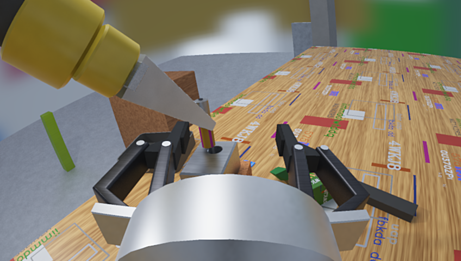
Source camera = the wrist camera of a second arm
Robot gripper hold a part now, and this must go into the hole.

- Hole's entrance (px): x=215, y=149
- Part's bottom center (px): x=208, y=145
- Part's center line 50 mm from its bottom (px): x=200, y=100
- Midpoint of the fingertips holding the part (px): x=206, y=123
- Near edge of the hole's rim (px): x=215, y=153
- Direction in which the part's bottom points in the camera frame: [0.13, 0.91, 0.39]
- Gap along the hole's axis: 3.5 mm
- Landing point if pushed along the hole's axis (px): x=209, y=148

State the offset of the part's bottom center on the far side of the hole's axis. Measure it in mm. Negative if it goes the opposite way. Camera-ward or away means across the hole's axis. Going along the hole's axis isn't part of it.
5.3

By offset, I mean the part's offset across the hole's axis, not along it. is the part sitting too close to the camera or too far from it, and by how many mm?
too far from the camera, 5.3 mm

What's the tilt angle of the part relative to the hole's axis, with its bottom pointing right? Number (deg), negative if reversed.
-2

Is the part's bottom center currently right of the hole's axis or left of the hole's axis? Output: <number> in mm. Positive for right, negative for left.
-5.5

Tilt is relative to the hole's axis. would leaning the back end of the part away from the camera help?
no

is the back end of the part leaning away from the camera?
yes
